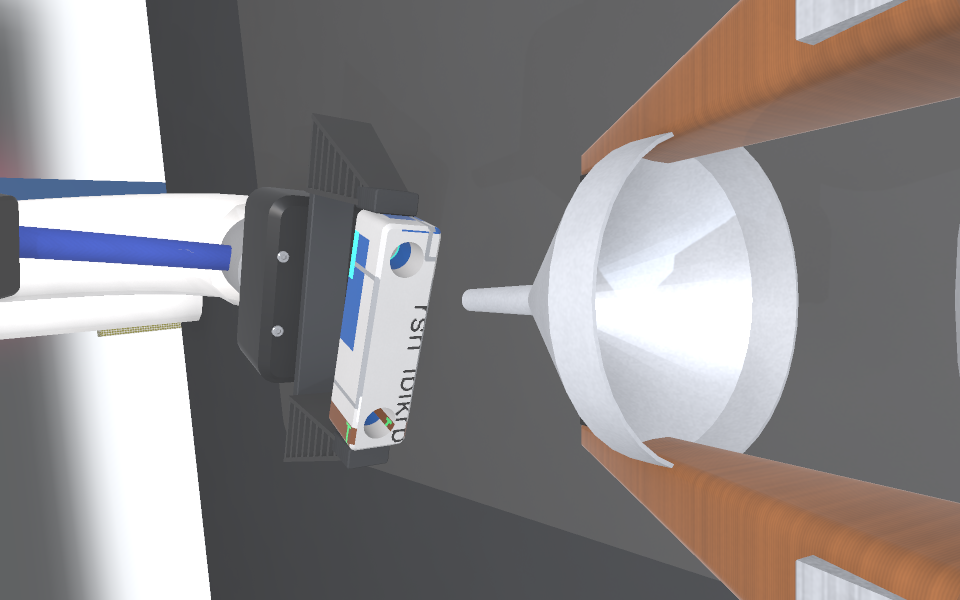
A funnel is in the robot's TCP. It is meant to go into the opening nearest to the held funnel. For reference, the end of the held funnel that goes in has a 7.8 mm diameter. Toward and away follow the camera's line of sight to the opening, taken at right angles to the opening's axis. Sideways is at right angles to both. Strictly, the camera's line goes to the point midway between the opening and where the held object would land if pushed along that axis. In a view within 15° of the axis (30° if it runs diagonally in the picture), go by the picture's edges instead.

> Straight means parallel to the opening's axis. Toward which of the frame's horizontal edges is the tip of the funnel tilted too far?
Toward the bottom edge
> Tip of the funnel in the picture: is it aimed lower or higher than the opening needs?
lower
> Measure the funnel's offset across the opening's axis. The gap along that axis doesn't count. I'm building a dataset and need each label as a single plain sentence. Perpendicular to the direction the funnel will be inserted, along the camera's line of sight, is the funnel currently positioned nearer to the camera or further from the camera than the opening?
It is positioned nearer to the camera.
